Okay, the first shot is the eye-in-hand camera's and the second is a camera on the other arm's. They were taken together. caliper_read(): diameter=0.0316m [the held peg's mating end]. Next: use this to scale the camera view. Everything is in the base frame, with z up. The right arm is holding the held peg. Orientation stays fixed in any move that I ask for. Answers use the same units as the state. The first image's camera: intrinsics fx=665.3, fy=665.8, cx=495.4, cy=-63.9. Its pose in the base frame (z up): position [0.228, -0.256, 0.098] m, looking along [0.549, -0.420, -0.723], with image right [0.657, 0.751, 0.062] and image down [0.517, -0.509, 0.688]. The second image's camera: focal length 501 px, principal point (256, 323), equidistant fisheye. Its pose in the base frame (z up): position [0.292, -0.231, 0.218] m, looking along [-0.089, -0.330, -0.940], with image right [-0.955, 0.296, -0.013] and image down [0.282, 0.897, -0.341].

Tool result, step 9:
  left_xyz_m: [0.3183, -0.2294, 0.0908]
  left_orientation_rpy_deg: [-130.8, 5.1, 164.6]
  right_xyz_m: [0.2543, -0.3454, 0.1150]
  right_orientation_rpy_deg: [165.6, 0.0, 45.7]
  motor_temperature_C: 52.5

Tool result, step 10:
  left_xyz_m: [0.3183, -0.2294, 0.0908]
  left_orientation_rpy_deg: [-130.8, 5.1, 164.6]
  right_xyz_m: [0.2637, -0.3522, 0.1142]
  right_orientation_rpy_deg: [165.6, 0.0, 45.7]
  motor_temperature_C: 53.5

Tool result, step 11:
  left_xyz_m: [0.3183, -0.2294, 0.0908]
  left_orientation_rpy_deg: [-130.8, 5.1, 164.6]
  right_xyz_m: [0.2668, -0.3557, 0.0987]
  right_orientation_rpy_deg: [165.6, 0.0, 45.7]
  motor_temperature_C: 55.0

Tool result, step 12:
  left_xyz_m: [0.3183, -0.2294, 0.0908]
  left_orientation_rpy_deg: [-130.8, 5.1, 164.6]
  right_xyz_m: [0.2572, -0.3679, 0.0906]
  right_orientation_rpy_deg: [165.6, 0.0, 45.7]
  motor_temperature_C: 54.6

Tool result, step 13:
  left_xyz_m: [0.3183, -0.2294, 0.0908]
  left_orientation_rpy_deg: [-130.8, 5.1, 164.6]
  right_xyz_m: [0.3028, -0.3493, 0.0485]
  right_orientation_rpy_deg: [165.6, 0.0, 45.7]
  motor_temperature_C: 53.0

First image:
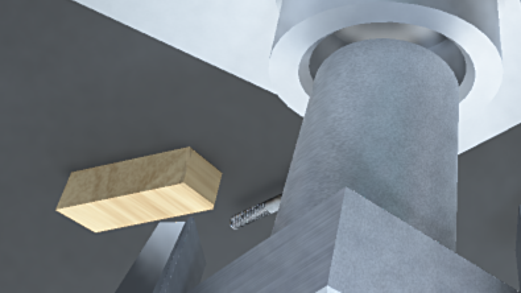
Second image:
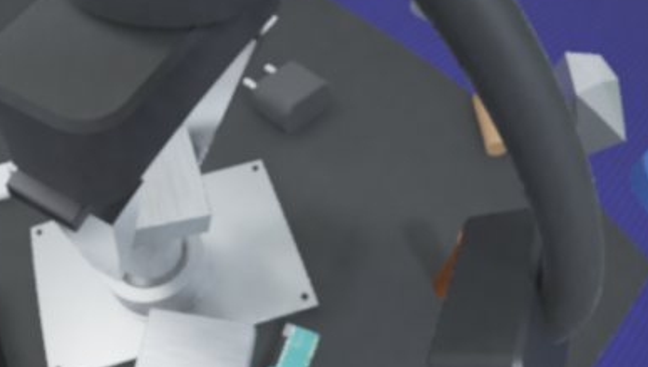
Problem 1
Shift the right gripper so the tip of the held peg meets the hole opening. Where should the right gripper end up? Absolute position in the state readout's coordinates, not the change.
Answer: [0.3029, -0.3494, 0.0444]
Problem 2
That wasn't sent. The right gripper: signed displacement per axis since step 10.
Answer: [0.0391, 0.0029, -0.0657]
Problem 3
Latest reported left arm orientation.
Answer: [-130.8, 5.1, 164.6]
